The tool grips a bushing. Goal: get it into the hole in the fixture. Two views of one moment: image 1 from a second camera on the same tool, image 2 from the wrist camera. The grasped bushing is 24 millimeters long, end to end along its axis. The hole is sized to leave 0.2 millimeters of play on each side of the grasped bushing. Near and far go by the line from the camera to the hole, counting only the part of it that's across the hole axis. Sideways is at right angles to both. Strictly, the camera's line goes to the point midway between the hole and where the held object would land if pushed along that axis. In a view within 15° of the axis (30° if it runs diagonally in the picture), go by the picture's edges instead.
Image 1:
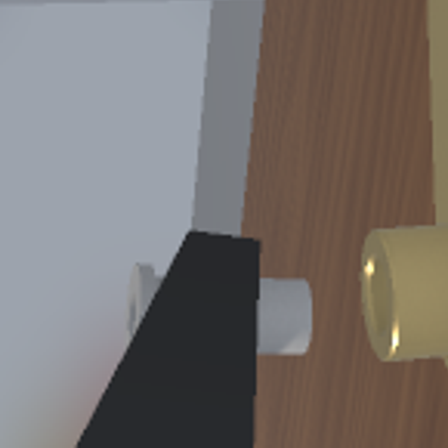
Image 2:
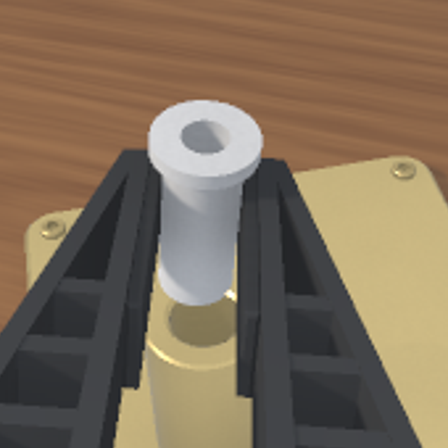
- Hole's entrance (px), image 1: (376, 294)
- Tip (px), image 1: (302, 316)
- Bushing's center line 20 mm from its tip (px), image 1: (159, 315)
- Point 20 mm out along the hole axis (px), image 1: (239, 307)
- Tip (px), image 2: (195, 276)
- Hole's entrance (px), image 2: (204, 314)
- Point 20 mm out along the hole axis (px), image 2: (196, 211)
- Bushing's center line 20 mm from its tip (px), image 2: (204, 160)
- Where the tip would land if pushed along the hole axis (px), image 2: (200, 334)
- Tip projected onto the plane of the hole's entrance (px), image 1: (383, 308)
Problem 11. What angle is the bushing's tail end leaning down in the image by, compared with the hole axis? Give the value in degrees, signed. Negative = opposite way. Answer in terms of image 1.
-5
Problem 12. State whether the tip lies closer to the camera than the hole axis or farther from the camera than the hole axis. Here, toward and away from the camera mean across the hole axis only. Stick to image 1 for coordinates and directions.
Closer
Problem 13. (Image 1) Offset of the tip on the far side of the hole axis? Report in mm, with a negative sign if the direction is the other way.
-2.8
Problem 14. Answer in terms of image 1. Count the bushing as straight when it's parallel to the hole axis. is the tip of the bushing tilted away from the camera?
yes
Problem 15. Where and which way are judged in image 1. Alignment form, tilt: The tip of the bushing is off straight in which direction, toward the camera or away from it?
The tip is off straight by 3° away from the camera.
